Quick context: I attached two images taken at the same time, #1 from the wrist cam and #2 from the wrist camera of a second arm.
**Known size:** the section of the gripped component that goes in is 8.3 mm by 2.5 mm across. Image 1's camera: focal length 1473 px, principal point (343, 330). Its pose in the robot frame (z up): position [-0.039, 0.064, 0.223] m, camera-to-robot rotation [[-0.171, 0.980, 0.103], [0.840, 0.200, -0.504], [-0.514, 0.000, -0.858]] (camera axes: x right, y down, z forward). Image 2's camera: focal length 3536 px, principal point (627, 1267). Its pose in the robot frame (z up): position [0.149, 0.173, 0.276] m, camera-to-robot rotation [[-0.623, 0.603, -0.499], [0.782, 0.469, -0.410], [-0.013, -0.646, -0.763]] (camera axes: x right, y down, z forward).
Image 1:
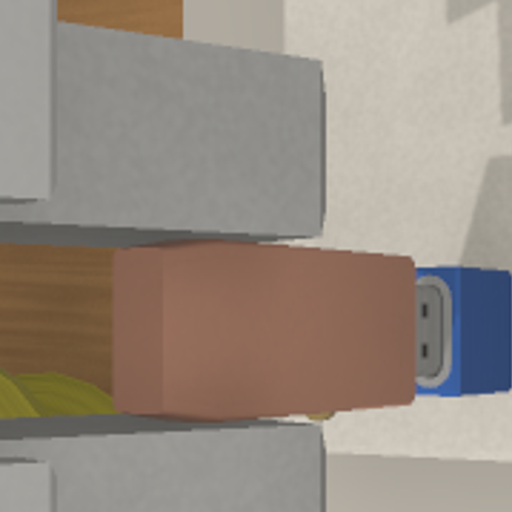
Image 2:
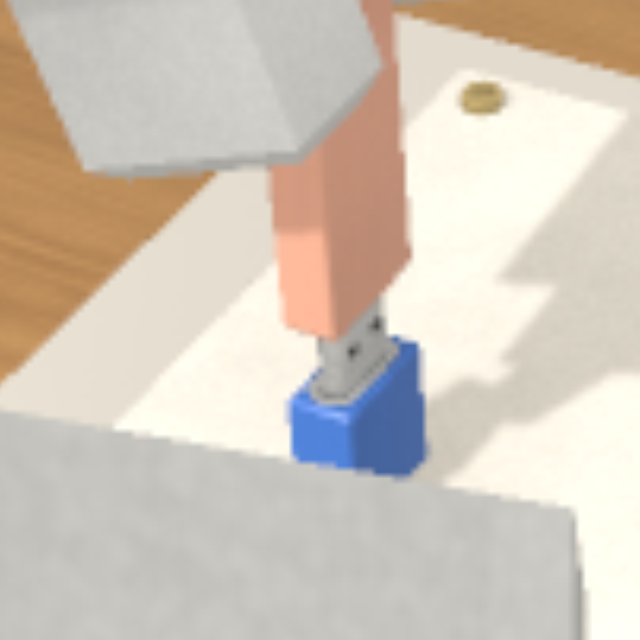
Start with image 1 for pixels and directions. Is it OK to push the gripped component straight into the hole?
Yes. It's lined up and straight, so push it straight in.
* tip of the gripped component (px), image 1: (429, 330)
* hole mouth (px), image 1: (429, 331)
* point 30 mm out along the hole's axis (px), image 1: (243, 331)
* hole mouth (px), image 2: (353, 370)
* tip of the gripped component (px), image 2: (354, 368)
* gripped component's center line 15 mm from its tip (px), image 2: (340, 208)
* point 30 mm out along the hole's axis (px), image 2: (325, 37)
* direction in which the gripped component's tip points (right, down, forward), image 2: [0.01, 0.65, 0.76]
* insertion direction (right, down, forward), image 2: [0.01, 0.65, 0.76]
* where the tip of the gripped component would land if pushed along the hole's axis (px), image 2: (354, 369)
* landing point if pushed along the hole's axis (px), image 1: (429, 330)
